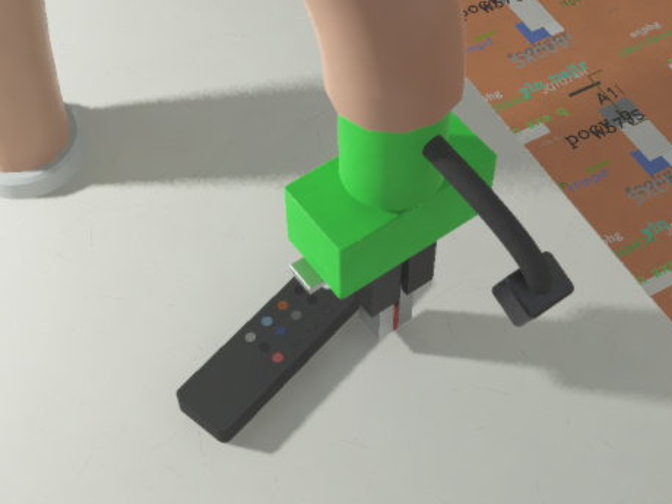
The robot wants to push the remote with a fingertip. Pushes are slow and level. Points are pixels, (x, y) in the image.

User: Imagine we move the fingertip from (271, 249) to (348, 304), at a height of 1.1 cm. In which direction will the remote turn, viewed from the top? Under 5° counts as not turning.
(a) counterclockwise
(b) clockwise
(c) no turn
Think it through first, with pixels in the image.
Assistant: In the image, it goes mostly right.
The center of mass is at (285, 334).
The push's line passes above the center of mass.
Pushing right, above the center of mass, turns it clockwise.
Answer: b
